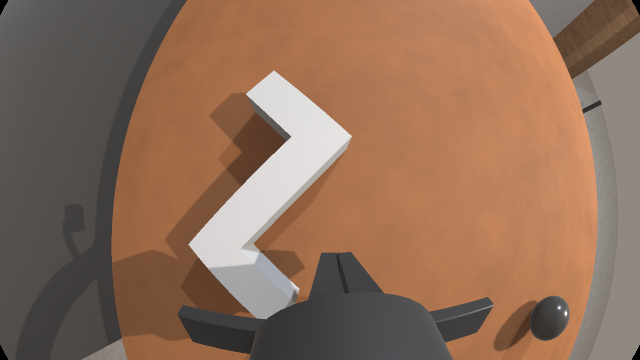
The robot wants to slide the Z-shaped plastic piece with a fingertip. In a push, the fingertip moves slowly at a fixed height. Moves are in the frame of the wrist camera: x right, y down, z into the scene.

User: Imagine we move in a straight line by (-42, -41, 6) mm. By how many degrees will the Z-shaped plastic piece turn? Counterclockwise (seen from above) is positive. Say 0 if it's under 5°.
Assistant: 0

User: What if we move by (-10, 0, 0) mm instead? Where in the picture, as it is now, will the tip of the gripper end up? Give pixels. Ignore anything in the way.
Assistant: (317, 261)

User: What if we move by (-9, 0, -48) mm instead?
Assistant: (316, 308)

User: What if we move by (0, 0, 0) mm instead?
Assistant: (335, 260)
